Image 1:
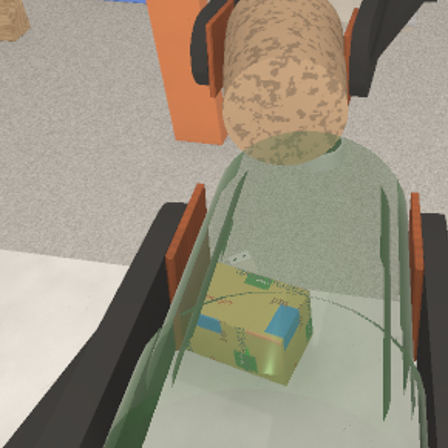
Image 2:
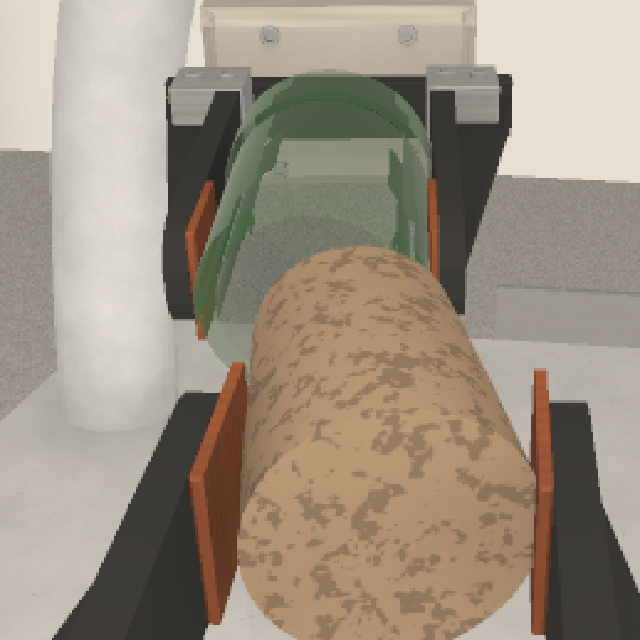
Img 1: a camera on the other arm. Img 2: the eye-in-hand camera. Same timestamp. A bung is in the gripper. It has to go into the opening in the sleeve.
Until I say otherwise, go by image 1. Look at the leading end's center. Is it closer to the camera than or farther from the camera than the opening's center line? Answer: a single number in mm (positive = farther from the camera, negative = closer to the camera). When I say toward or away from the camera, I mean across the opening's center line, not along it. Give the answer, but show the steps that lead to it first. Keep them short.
Image 1: leading end at (286, 113), opening at (310, 215)
Image 2: leading end at (355, 337), opening at (313, 303)
Let g be the gap along the axis, d the offset away from image 1's camera, and s the offset to the right in image 1
s ≈ -10.4 mm
In image 1 it looks 23.2 mm out along the axis: 0.59 g - 0.8 d - 0.05 s = 23.2
In image 2 it looks 4.2 mm out along the axis: 0.51 g + 0.81 d + 0.31 s = 4.2
Solving: g = 27.4 mm, d = -8.1 mm
So: -8.1
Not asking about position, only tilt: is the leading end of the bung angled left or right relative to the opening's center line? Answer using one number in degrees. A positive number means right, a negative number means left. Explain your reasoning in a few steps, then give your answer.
Leading end at (286, 113)
30 mm back along its center line: (285, 60)
If it were straight, that would be at (299, 63)
The difference has a component of 14.8 px left
At about 3.58 px/mm, that's 14.8 / 3.58 = 4.1 mm
Its rear end leans asin(4.1 / 30) = 8° that way, so its leading end points right
So: 8
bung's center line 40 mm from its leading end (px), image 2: (388, 506)
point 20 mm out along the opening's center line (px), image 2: (304, 366)
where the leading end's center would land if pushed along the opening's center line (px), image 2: (361, 252)
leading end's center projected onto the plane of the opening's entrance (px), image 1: (268, 174)
